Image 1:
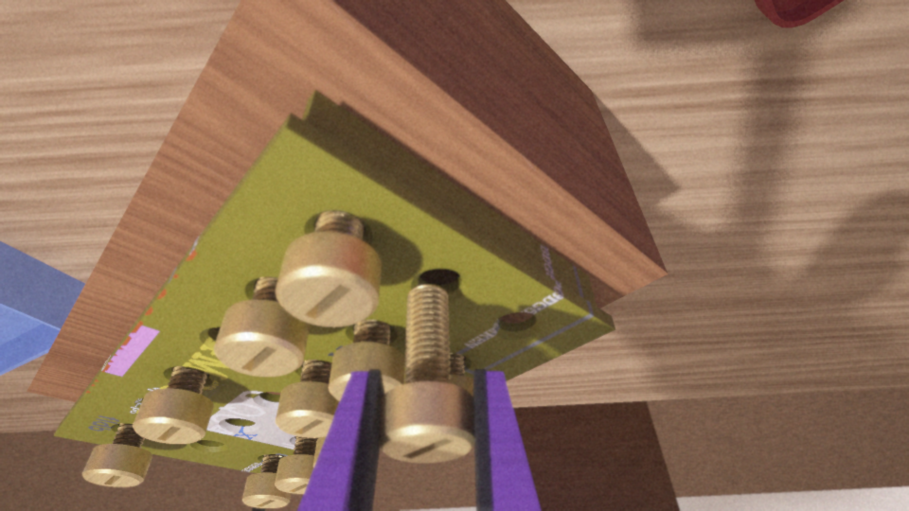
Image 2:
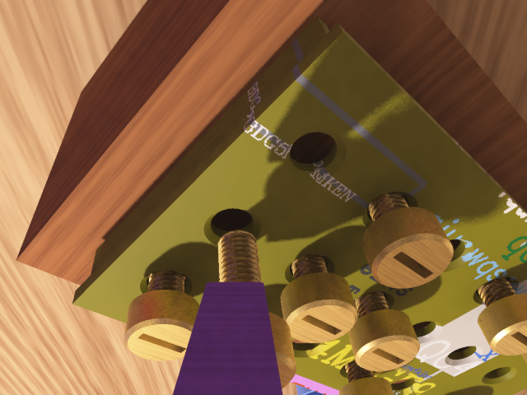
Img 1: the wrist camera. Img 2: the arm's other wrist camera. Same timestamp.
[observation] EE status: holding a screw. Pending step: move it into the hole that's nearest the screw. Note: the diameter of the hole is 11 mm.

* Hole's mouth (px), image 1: [440, 286]
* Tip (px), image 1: [427, 295]
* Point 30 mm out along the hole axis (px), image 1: [442, 404]
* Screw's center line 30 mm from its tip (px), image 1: [427, 416]
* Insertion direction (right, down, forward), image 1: [-0.03, -0.76, 0.65]
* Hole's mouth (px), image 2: [232, 228]
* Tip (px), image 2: [237, 242]
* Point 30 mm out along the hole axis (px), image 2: [240, 333]
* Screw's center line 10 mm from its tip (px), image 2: [239, 273]
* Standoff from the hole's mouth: 2.0 mm
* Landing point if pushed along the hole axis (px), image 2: [236, 236]
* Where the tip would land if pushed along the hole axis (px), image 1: [427, 289]
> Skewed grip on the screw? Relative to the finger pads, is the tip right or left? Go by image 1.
Left
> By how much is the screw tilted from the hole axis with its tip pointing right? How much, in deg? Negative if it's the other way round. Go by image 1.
0
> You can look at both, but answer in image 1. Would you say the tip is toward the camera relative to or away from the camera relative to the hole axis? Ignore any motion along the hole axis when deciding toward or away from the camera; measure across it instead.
Away
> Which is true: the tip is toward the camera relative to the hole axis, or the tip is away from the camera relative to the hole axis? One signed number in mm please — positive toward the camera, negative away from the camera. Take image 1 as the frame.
-1.0
